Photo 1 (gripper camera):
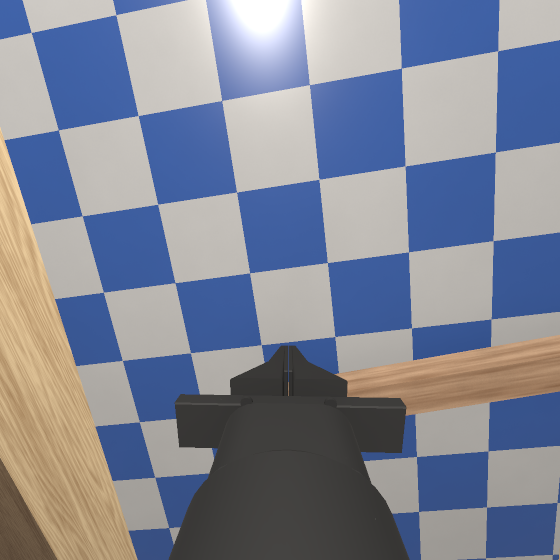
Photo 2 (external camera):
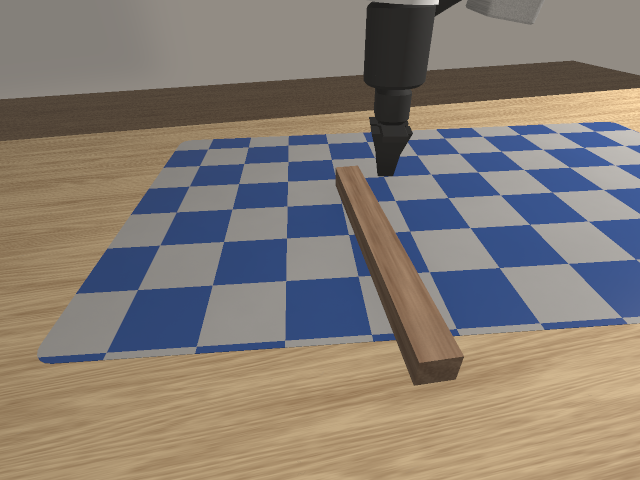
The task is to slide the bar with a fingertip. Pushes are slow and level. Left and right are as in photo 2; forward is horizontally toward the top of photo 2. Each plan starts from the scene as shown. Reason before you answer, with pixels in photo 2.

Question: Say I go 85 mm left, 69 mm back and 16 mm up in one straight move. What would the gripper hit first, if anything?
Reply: Path of the gripper's tip: (384, 174) to (299, 195)
Height above the table: 12 mm to 28 mm
After 21 mm, a finger hits the bar at (363, 175).
Answer: The bar

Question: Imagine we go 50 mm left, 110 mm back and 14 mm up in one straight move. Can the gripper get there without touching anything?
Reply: Path of the gripper's tip: (384, 174) to (342, 221)
Height above the table: 12 mm to 26 mm
After 34 mm, a finger hits the bar at (367, 183).
Answer: No.

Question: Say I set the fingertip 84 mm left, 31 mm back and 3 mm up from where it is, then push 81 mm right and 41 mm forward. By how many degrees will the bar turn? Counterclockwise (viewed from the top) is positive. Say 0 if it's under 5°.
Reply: Center of mass: (376, 240)
Path: (303, 188) to (380, 168)
Looking along the push, its line passes 101 mm left of the center of mass.
Pushing on the left turns it clockwise.
Answer: -20
